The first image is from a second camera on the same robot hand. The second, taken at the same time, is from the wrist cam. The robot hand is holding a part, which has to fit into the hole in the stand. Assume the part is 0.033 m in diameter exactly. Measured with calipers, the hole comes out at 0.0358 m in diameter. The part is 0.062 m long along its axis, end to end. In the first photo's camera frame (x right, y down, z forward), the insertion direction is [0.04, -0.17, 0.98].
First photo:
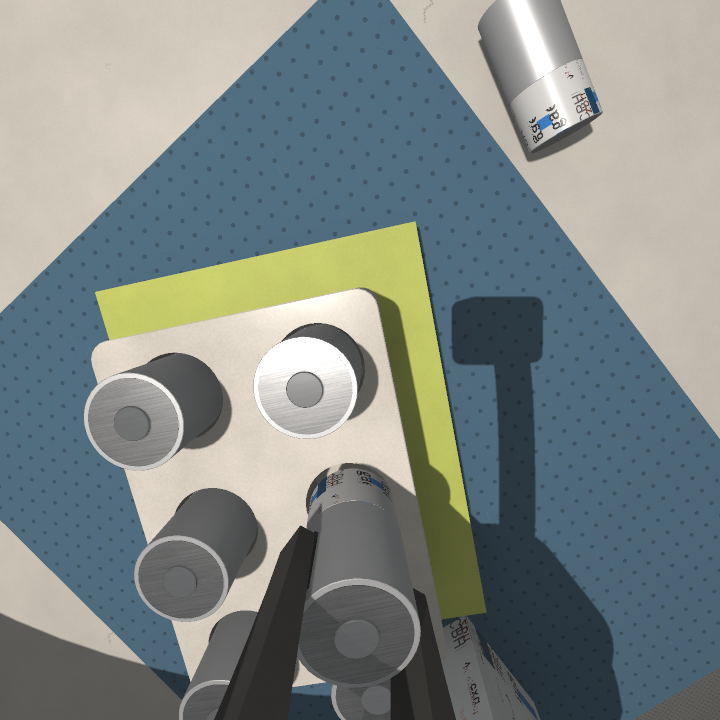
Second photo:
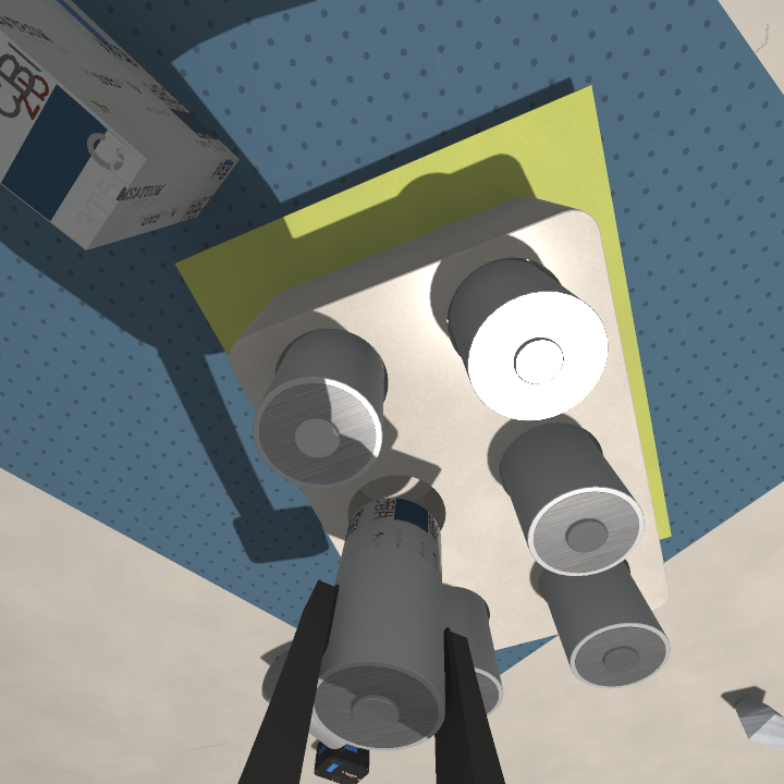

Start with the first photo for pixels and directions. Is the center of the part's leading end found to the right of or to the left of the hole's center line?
right
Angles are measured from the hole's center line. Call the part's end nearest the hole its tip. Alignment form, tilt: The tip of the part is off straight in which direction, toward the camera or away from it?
The tip is off straight by 2° toward the camera.
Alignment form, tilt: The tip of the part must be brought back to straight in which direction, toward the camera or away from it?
The tip must be brought back 2° away from the camera.
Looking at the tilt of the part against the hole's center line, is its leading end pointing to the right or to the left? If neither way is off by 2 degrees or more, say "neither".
left
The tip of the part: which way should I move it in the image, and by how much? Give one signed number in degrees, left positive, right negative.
-5°
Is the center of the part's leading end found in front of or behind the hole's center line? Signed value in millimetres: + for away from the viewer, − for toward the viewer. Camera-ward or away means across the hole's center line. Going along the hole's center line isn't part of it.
-3
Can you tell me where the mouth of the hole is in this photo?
[349, 504]
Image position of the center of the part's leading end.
[352, 507]
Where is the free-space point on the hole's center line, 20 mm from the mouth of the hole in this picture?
[346, 531]
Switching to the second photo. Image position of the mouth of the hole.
[396, 515]
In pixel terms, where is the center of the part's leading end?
[394, 535]
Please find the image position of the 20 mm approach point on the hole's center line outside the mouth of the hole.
[397, 556]
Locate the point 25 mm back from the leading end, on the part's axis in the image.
[388, 591]
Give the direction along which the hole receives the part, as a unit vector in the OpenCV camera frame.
[0.00, -0.43, 0.90]
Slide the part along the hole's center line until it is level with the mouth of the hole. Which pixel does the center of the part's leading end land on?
[393, 522]
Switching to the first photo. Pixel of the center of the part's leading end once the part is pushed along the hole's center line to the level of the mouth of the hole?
[353, 498]
